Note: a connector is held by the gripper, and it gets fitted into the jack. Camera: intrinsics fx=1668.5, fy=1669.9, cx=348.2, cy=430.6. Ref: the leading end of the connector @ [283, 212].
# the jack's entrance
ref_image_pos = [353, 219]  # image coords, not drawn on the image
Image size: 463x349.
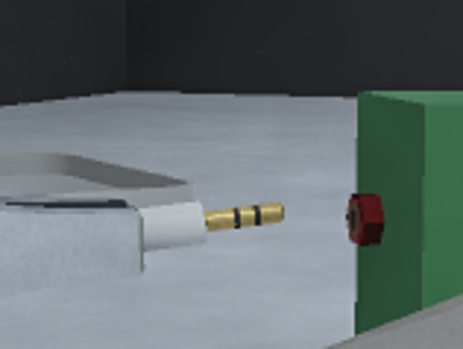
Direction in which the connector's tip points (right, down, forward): [0.96, -0.16, 0.22]
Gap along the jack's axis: 13.6 mm
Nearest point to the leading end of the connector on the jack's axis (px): [278, 222]
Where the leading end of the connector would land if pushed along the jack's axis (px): [359, 209]

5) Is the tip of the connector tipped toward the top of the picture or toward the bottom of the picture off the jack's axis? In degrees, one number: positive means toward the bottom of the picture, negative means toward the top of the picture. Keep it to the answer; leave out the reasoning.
-5.4

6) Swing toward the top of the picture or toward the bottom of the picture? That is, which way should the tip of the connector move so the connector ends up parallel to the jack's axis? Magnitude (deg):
5.4° down

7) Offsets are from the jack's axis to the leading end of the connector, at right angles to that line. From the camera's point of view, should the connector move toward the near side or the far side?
Toward the far side.

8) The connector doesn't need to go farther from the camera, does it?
Yes, it does.
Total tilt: 6.5°
